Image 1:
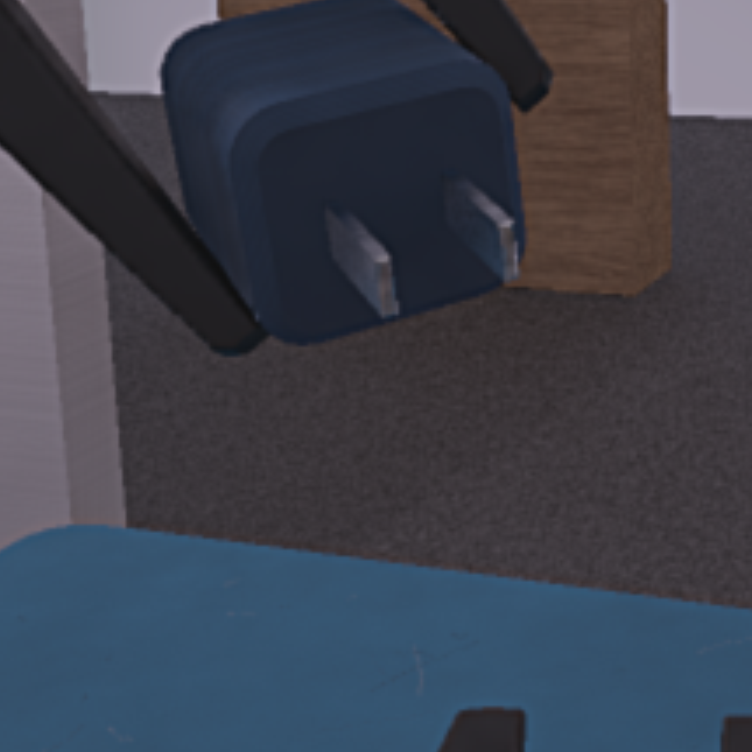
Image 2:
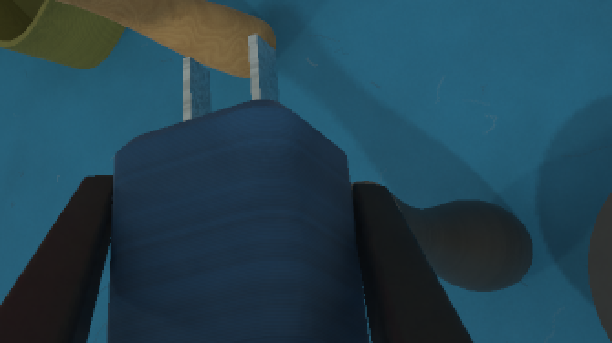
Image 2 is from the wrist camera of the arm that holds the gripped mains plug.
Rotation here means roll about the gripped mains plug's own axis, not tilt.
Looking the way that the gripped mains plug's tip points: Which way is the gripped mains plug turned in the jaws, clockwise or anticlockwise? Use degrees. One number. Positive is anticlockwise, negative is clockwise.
31
